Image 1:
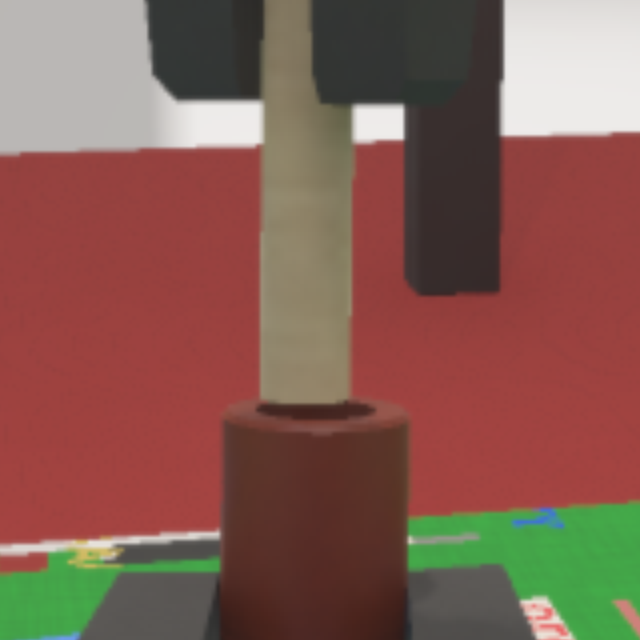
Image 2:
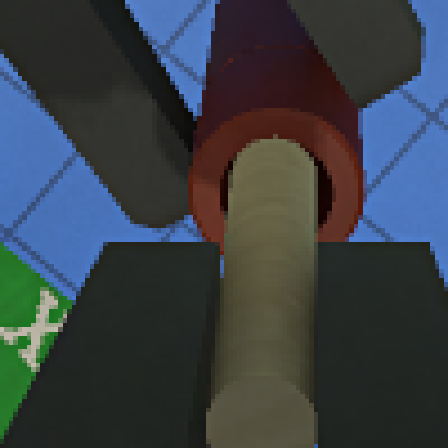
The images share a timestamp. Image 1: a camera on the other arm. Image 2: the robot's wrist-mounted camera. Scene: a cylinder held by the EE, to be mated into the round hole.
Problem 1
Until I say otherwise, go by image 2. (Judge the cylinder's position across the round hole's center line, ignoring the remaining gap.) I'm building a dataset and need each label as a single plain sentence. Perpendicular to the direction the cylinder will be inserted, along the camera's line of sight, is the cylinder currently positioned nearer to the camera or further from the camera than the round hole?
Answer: It is positioned nearer to the camera.

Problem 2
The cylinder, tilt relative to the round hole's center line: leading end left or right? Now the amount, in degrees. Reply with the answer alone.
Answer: 0 degrees

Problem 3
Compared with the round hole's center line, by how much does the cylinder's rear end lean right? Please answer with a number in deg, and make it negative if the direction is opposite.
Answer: 0

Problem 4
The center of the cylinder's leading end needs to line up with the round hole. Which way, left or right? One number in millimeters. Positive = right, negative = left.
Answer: 0.2

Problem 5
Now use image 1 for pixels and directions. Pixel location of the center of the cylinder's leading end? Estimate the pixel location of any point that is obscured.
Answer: (304, 396)

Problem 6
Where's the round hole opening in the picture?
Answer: (316, 409)

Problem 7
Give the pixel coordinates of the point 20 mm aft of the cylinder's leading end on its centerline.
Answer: (308, 77)

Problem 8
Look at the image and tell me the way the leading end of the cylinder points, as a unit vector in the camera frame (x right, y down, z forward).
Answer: [-0.01, 1.00, 0.08]

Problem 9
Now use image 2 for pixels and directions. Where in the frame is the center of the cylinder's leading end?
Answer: (273, 178)

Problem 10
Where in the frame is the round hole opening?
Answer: (276, 194)

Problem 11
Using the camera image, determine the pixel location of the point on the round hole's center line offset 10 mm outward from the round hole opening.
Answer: (273, 253)

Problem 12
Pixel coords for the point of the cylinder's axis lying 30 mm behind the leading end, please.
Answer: (263, 383)

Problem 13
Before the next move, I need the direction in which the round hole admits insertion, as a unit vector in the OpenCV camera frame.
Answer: [0.00, -0.22, 0.98]

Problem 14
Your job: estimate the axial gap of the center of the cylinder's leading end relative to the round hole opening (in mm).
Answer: 1.0 mm

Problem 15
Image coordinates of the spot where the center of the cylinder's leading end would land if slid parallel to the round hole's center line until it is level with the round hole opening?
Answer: (274, 172)

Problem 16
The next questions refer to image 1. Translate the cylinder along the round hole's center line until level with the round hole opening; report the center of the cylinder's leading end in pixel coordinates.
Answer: (304, 412)
